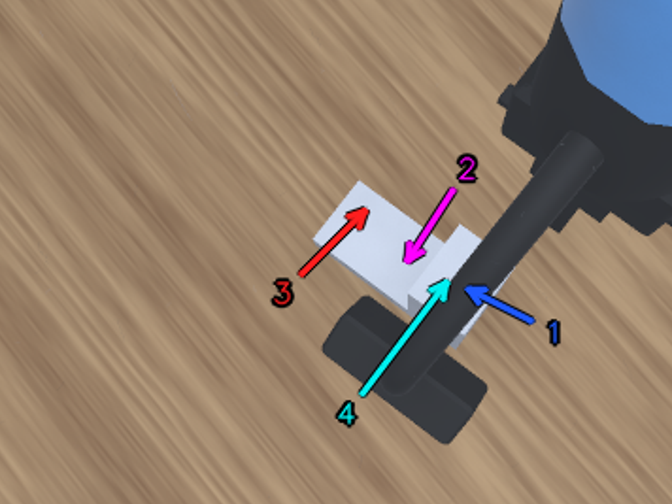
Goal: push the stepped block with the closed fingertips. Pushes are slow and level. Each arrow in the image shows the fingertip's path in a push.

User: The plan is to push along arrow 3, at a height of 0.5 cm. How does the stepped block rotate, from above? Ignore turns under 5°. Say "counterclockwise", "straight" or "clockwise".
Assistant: clockwise
